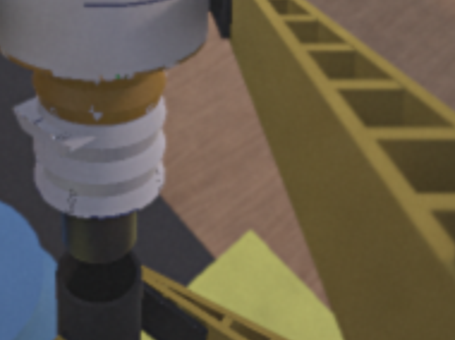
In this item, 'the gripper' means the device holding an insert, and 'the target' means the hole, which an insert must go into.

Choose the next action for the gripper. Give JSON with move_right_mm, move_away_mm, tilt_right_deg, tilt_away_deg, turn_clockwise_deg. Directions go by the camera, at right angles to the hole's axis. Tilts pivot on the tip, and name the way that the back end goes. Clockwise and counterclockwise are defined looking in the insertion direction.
{"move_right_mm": 0.0, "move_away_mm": 0.1, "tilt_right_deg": 0, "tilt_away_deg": 0, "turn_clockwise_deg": 0}

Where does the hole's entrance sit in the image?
[98, 271]

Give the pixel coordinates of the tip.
[99, 235]

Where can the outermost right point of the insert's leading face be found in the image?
[134, 235]

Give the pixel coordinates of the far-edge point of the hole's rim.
[99, 242]

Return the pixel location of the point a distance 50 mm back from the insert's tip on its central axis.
[99, 47]

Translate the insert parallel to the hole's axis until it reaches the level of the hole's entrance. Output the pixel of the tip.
[98, 271]
